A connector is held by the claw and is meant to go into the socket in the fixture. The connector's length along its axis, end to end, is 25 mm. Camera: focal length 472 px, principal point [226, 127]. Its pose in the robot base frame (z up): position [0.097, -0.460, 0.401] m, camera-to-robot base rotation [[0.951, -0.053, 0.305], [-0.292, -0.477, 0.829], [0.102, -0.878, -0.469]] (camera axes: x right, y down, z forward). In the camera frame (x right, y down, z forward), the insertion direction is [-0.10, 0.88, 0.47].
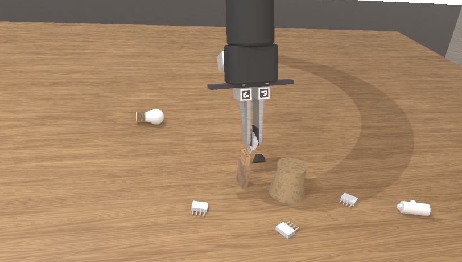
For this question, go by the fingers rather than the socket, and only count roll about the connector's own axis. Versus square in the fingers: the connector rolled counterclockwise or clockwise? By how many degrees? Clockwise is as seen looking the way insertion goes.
Unclear from this view: somewhere between 35° clockwise and 5° counterclockwise. I'd look again from closer, or from another side.
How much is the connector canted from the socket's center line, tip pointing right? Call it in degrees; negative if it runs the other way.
-14
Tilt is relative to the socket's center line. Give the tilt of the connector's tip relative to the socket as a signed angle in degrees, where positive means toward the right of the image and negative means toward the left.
-14°
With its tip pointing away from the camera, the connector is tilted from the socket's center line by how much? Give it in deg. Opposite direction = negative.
9
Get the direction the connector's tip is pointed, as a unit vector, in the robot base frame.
[-0.17, 0.24, -0.96]
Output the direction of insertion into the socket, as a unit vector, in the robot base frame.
[0.00, 0.00, -1.00]
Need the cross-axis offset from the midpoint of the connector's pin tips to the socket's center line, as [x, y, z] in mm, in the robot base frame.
[-4.4, -3.9, 0.0]
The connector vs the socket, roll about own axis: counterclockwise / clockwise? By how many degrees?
Can't tell exactly from this view: probably between 10° clockwise and 30° counterclockwise. A closer look or another angle would help.
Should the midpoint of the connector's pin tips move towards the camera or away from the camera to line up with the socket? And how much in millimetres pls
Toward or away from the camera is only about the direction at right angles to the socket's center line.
Unclear from this view: somewhere between 9 mm towards and 3 mm away. A closer look or another angle would help.
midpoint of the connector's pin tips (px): [248, 149]
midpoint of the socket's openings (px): [245, 153]
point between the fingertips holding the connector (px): [252, 144]
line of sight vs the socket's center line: 59°
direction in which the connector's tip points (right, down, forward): [-0.33, 0.73, 0.60]
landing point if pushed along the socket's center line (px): [247, 151]
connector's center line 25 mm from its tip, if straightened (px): [250, 134]
